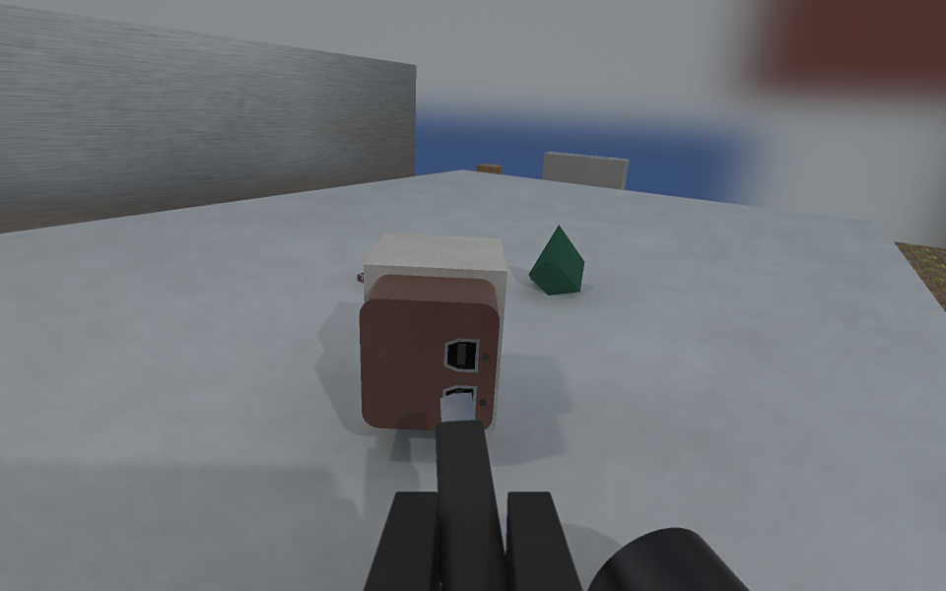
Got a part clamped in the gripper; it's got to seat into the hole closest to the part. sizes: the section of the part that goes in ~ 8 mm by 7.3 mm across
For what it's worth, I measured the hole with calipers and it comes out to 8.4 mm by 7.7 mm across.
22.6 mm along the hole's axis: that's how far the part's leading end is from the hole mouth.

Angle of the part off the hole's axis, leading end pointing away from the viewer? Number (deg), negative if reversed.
-6
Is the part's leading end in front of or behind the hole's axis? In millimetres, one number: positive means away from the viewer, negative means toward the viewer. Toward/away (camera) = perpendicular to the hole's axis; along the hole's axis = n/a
2
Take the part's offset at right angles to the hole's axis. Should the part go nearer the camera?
Yes
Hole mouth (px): (461, 355)
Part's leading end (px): (455, 406)
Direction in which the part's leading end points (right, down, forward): [-0.09, -0.45, 0.89]
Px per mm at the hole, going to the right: 3.6
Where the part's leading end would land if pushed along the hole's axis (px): (458, 361)
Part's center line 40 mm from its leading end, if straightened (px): (448, 541)
